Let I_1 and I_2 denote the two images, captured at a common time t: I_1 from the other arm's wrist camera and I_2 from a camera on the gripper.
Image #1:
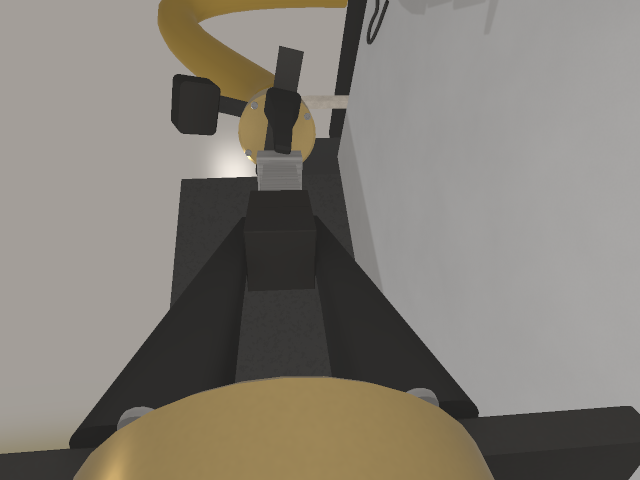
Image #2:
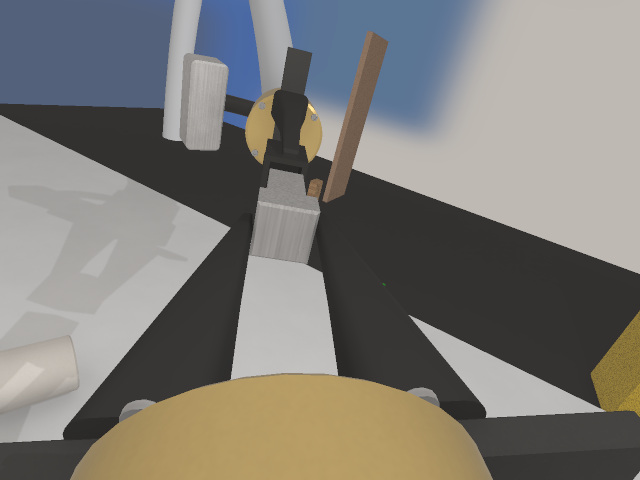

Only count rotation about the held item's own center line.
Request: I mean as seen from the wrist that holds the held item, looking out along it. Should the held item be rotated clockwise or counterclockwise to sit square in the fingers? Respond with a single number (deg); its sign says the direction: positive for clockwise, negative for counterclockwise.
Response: -11

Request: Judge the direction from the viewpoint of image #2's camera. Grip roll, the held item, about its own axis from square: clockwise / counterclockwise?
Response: Clockwise
